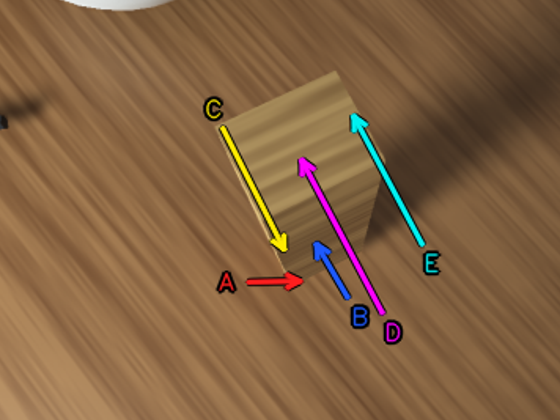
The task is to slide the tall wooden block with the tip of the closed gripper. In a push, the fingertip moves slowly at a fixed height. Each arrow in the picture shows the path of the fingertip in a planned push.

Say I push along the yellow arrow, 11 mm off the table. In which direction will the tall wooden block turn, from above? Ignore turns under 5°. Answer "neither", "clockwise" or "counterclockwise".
counterclockwise
